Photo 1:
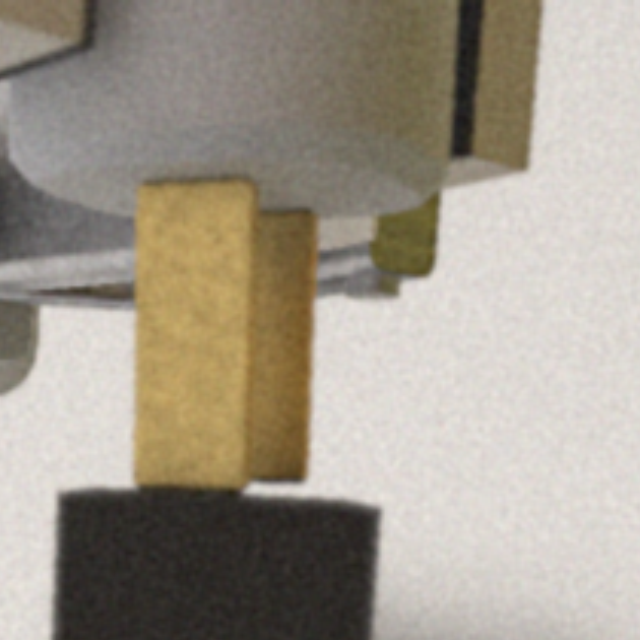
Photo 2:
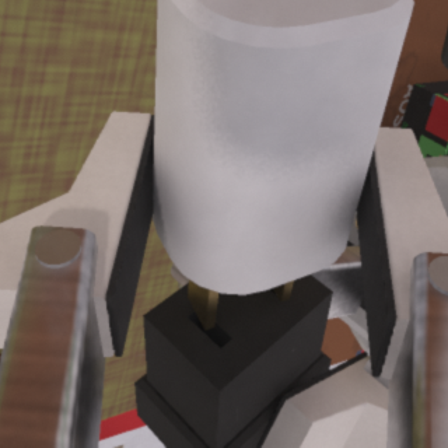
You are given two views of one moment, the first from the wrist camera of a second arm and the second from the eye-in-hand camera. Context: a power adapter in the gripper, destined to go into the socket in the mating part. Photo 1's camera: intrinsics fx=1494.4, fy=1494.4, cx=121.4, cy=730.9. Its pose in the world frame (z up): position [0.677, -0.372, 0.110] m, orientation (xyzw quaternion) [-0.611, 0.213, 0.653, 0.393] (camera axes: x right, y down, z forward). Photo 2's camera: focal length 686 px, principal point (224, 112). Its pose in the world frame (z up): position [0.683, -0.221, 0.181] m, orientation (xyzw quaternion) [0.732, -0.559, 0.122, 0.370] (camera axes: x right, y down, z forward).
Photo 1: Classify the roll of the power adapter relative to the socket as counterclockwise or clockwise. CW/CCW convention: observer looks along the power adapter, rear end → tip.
Clockwise
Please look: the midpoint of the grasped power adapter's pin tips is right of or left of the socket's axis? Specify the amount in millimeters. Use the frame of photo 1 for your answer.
Right, 0.4 mm
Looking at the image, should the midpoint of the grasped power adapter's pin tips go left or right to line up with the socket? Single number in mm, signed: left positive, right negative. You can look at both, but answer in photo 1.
+0.4
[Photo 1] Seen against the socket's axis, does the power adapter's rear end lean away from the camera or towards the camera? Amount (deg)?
Towards, 2 degrees
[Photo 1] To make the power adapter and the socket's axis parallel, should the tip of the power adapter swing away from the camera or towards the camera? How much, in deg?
Towards, 2 degrees
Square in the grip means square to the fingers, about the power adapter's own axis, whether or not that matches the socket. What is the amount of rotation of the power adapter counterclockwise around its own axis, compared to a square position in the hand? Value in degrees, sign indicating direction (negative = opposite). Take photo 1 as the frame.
+31
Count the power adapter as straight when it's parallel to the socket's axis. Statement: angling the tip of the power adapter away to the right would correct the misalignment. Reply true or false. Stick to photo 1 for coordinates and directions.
false
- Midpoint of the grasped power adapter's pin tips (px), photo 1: (226, 487)
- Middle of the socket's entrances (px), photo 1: (218, 495)
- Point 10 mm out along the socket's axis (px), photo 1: (229, 319)
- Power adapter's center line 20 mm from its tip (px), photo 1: (235, 124)
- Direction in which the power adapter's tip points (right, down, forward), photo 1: [-0.01, 0.98, 0.21]
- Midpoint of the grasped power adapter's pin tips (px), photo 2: (238, 299)
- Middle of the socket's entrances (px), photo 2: (240, 303)
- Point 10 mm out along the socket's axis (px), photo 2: (243, 259)
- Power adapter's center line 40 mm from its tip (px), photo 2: (270, 85)
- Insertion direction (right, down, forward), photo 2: [-0.03, 0.79, 0.61]
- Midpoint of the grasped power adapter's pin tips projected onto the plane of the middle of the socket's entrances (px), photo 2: (238, 301)
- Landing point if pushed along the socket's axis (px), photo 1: (225, 495)
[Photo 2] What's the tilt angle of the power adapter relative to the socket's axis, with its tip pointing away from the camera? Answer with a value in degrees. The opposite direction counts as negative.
0
